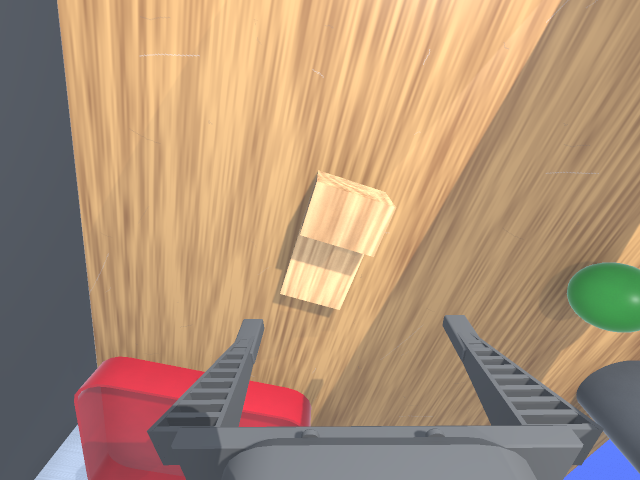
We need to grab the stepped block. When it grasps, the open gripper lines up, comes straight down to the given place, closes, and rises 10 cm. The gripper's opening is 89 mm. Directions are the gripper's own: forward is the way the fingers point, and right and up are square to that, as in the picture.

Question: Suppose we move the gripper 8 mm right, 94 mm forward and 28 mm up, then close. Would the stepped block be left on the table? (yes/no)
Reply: no

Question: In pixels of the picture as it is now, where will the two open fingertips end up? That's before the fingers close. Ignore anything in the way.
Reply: [294, 210] and [411, 206]
